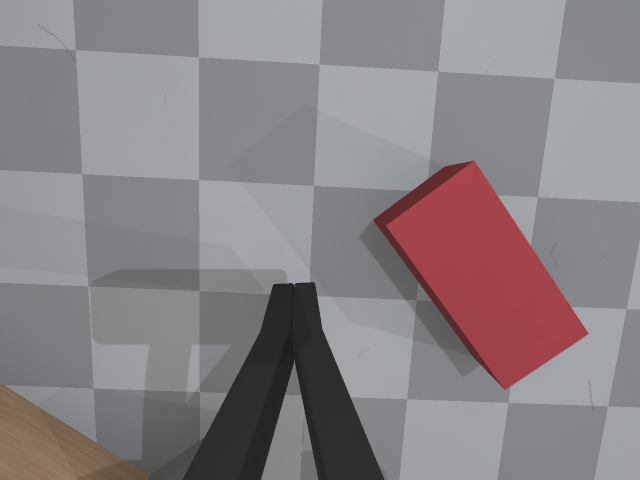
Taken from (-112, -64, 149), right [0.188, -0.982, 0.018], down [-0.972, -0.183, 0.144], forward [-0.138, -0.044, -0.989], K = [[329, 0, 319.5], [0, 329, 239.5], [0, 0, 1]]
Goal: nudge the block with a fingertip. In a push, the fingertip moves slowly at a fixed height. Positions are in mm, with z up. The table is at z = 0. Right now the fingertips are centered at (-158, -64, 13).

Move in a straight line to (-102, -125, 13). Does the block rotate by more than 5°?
Yes
